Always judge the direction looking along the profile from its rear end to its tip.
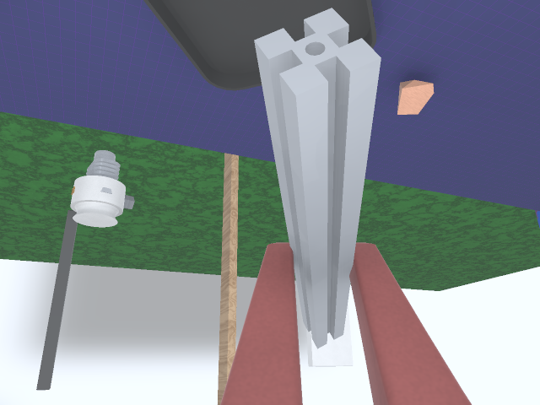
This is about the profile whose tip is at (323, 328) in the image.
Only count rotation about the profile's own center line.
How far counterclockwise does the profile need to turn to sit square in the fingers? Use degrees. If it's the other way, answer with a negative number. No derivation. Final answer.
-26
